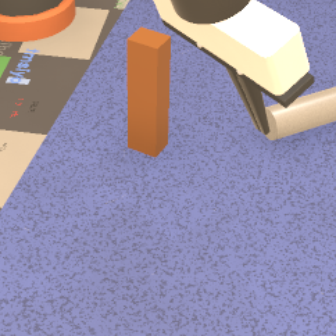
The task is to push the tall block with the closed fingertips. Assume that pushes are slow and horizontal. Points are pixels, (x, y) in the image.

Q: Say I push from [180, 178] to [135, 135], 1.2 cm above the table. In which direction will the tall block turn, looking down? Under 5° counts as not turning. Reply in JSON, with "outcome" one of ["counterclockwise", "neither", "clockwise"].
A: {"outcome": "clockwise"}
